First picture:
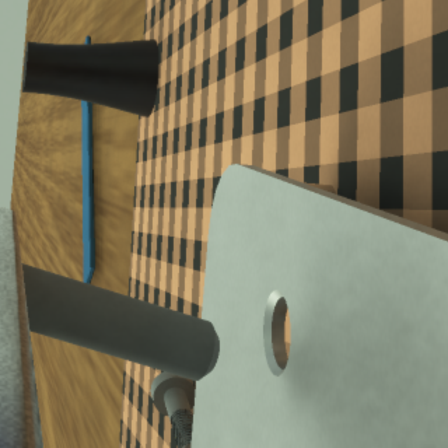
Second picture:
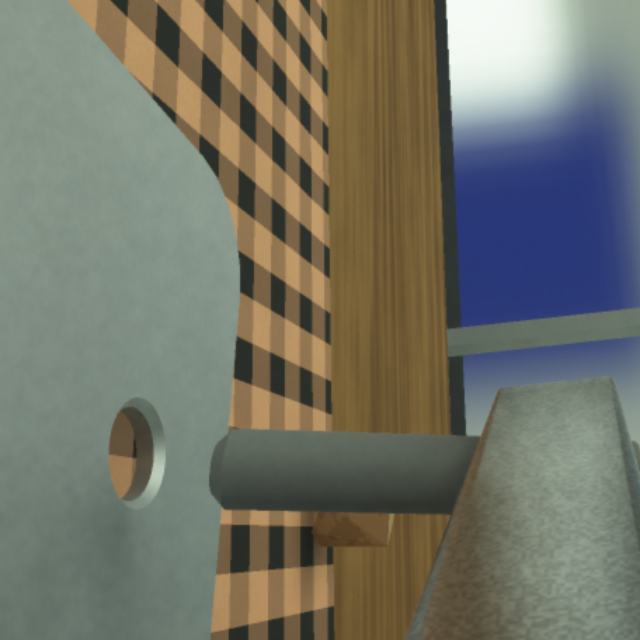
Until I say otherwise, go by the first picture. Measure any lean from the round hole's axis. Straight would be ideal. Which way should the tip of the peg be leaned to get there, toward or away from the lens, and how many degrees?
Toward the lens, 8°
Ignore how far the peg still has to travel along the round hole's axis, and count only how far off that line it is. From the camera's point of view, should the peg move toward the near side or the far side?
Toward the far side.
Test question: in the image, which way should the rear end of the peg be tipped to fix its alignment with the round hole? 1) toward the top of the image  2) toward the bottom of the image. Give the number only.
2
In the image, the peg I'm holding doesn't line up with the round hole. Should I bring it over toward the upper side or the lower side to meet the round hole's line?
upper
